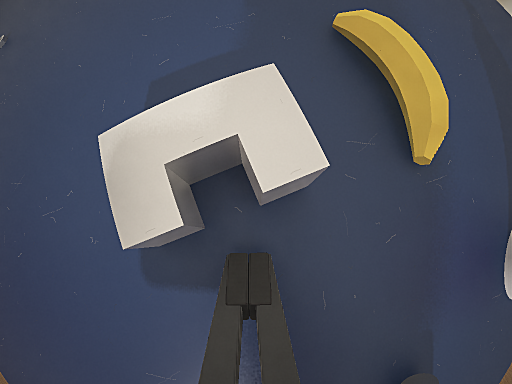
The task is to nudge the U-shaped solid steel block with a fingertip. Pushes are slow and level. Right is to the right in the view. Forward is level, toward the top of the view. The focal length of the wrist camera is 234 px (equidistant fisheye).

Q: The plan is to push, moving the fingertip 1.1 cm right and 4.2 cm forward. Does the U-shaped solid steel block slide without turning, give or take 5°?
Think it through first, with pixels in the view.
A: The push goes from (249, 263) to (272, 170).
In the view, it goes mostly up.
The center of mass is at (206, 155). Projected to the push's height, it's at (210, 163).
The push's line passes right of the center of mass.
Pushing up, right of the center of mass, turns it counterclockwise.
Answer: No.
